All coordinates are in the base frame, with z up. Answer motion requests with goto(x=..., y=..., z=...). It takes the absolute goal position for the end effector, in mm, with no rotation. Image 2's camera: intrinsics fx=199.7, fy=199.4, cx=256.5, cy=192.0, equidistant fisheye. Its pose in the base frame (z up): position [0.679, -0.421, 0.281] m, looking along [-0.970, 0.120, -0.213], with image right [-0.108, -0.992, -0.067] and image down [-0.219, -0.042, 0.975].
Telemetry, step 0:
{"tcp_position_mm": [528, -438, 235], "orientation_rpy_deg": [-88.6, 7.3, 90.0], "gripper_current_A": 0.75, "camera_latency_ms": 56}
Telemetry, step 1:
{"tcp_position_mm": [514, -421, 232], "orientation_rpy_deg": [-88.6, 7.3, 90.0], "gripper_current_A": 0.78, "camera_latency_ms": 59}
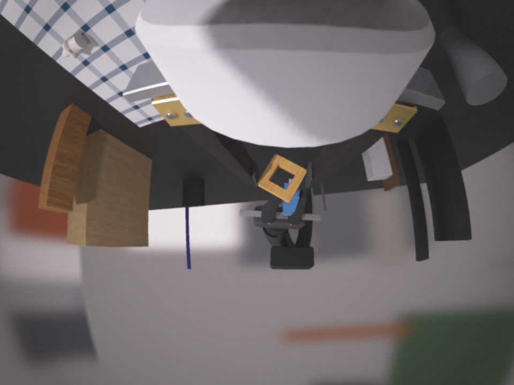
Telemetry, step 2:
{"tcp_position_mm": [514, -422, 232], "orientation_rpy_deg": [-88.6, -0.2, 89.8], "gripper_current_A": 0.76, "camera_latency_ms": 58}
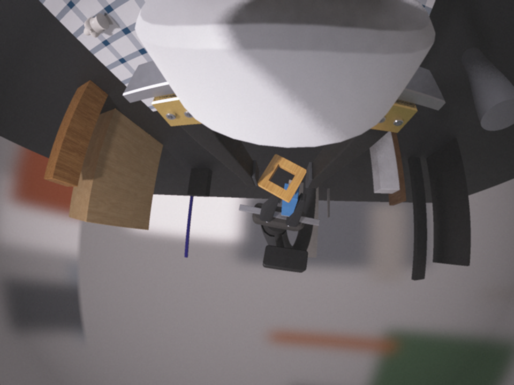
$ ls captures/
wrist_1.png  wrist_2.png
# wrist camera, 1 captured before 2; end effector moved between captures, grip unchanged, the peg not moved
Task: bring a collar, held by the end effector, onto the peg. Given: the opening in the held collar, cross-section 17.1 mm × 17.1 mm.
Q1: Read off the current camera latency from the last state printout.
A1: 58 ms
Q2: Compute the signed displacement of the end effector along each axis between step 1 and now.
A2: [0, -1, 0]
